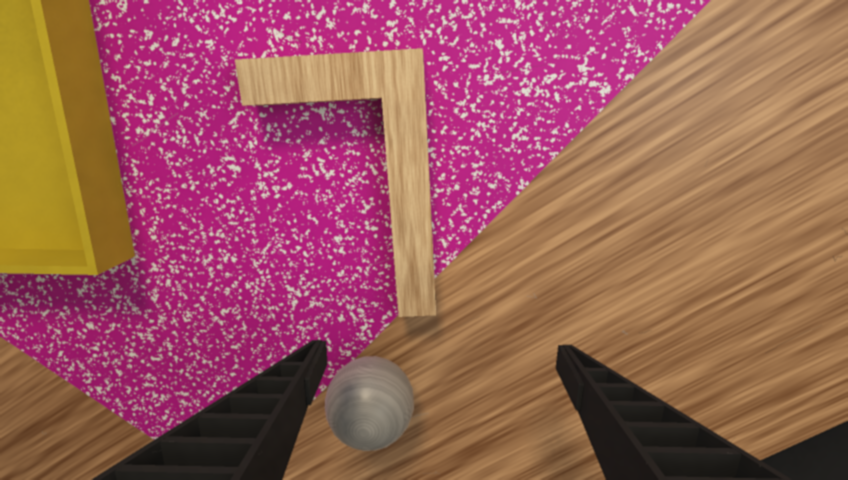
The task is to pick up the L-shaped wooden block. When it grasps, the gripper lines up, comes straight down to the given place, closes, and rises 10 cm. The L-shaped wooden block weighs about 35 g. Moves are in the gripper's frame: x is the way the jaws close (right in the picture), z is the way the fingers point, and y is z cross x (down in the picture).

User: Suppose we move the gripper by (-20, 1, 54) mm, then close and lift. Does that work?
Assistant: Yes
